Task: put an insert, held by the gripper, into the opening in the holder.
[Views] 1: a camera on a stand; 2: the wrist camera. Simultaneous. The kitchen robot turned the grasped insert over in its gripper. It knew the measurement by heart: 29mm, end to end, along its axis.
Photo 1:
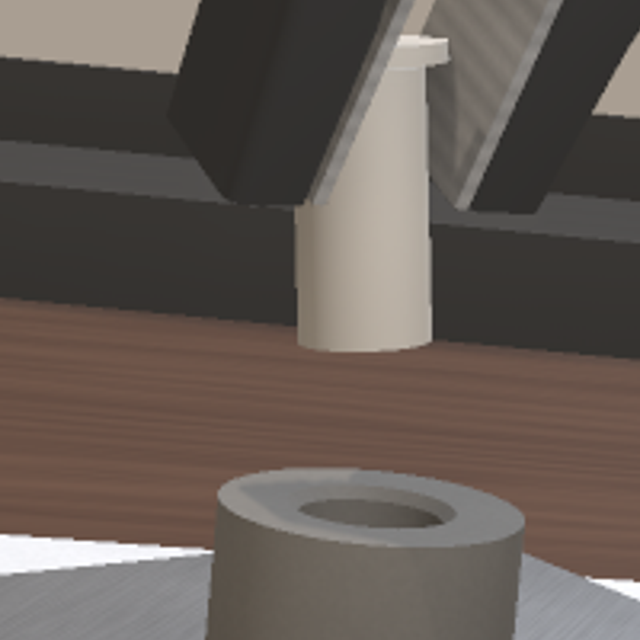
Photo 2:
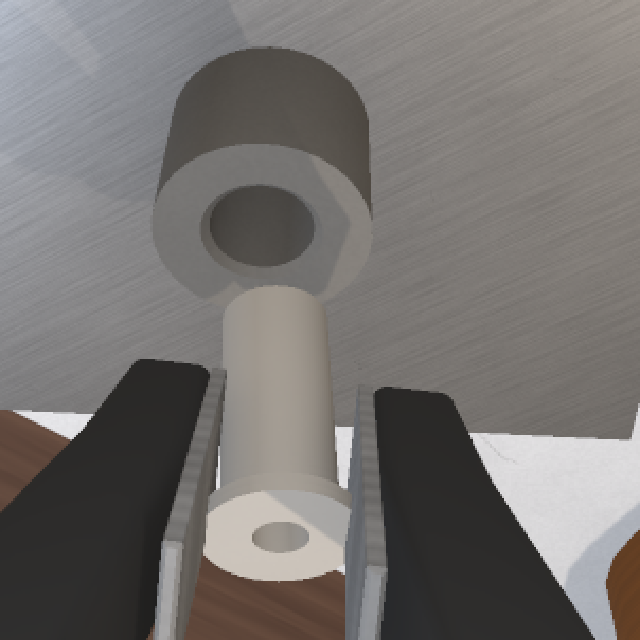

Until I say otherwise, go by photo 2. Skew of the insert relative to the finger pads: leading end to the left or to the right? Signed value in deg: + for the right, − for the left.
-6.6
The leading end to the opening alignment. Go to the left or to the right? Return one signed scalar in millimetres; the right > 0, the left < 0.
-3
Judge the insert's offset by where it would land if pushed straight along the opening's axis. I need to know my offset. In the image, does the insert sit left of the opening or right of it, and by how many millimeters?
Right of it, 3 mm
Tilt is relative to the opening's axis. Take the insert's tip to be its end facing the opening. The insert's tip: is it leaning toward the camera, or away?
toward
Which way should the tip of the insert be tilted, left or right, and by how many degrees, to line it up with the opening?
Right, 4.1 degrees
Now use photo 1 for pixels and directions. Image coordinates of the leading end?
(365, 341)
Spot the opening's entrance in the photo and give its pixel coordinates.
(371, 506)
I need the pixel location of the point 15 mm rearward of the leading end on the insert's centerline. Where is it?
(361, 186)
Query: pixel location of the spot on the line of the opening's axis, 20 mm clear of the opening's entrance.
(390, 303)
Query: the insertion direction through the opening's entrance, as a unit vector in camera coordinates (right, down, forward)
[-0.09, 0.99, 0.07]
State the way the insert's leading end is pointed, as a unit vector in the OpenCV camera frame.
[0.02, 1.00, 0.04]
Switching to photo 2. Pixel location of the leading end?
(274, 320)
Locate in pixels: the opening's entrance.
(261, 232)
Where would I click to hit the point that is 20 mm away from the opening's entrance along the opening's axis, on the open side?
(252, 340)
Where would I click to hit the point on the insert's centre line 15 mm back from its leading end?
(277, 424)
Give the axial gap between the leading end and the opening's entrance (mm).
16
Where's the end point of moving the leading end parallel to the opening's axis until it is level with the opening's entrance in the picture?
(280, 234)
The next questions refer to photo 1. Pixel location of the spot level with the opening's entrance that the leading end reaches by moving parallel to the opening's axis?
(349, 508)
